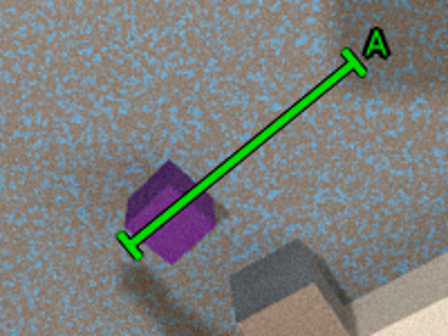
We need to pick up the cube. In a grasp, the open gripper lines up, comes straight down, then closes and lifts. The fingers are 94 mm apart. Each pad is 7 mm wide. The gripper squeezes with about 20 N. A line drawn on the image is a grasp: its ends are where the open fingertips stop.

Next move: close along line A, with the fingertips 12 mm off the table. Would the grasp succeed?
Yes
